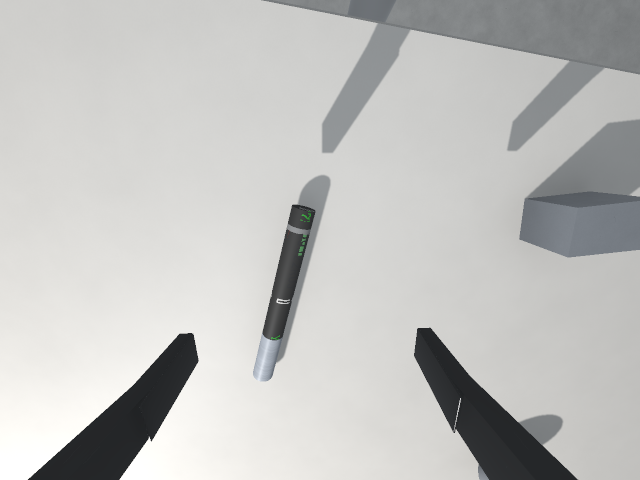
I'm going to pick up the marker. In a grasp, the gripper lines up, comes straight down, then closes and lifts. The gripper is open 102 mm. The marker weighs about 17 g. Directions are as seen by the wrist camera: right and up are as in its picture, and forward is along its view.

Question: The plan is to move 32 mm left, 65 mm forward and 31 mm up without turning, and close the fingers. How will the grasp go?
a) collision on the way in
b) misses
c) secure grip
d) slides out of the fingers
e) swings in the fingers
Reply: c
